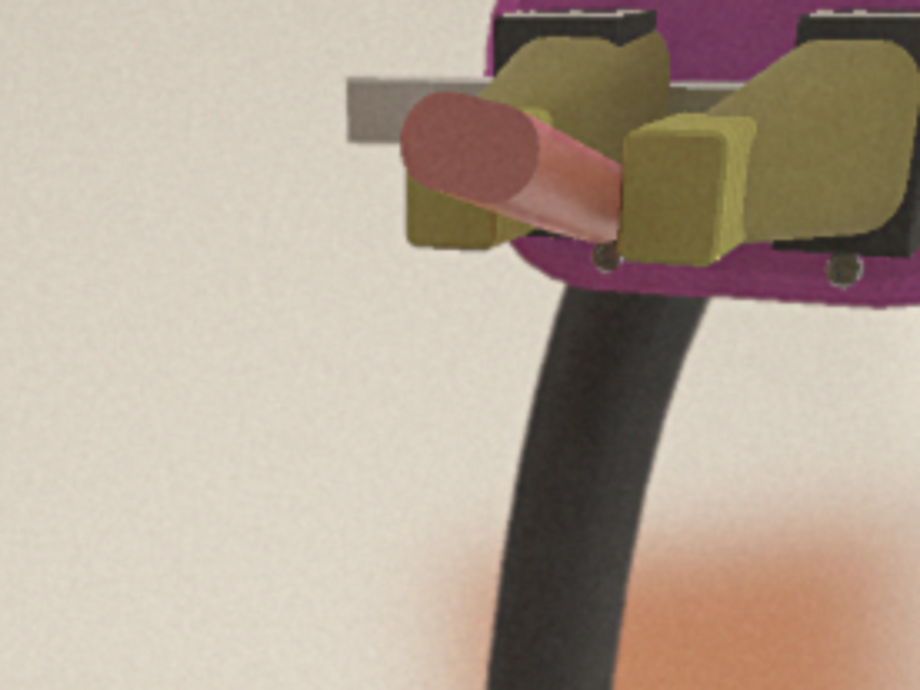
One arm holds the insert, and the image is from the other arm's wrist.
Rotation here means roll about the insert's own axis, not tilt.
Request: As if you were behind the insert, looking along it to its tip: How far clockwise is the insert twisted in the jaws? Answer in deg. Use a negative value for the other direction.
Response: -10

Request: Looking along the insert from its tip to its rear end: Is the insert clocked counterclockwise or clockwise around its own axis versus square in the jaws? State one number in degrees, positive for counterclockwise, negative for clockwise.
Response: -10

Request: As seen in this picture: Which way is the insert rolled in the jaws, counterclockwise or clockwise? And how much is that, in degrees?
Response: 10° clockwise
